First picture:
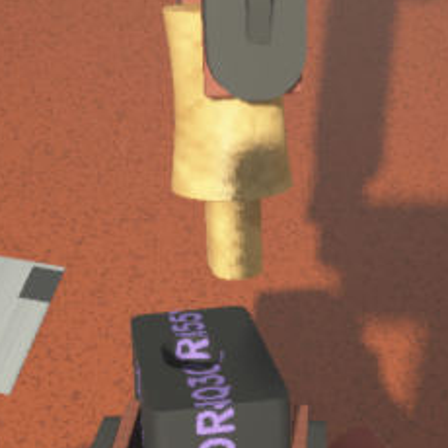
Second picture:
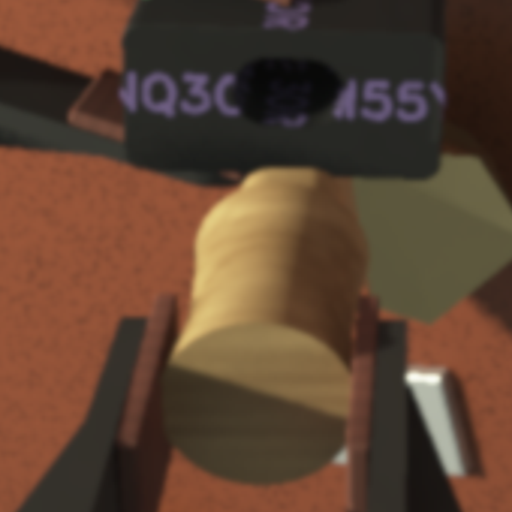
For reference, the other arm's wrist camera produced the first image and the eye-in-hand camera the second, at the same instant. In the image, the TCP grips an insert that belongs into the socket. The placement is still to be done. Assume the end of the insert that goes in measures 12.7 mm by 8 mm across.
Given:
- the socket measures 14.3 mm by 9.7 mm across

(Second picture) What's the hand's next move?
Move the insert 2.8 mm to the left and 7.2 mm nearer to the camera. Then slide it straight in.
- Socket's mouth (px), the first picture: x=192, y=351
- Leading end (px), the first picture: x=235, y=267
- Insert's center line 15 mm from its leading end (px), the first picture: x=231, y=176
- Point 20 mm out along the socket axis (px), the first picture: x=187, y=231
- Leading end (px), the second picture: x=292, y=197
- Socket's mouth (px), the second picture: x=288, y=92
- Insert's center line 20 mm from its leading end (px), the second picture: x=277, y=287
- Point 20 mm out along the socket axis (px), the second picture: x=273, y=169
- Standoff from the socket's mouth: 13.0 mm
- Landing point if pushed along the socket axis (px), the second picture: x=300, y=146
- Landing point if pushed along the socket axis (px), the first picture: x=237, y=343
